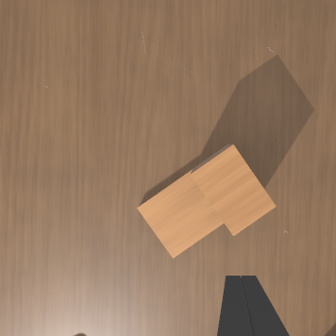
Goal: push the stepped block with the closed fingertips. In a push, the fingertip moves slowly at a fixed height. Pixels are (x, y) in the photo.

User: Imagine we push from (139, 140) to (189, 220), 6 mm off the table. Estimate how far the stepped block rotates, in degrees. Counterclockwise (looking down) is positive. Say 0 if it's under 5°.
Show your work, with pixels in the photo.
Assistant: In the photo, it goes mostly down.
The center of mass is at (219, 191).
The push's line passes left of the center of mass.
Pushing down, left of the center of mass, turns it counterclockwise.
Answer: 40
